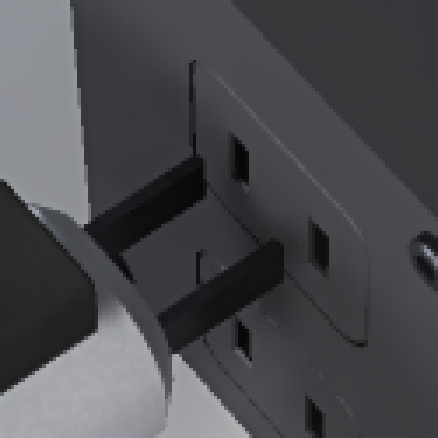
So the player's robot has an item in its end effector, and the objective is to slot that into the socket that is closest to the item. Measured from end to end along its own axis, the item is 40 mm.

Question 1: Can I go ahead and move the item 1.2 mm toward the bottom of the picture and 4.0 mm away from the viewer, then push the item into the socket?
No. That move goes the wrong way. Shift the item 1.2 mm toward the bottom of the picture and 4.0 mm toward the viewer. Then slide it straight in.

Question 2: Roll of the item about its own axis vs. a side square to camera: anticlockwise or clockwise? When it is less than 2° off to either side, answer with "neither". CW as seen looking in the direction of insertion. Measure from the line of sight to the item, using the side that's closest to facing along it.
anticlockwise

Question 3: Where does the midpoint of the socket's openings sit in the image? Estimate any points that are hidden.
[278, 205]

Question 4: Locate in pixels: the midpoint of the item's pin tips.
[242, 215]

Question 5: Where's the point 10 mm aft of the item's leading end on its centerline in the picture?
[161, 268]

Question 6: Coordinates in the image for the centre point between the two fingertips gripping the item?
[60, 338]

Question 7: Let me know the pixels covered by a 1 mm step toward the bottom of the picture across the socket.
10.1

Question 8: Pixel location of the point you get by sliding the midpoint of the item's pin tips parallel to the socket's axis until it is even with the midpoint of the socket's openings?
[261, 203]
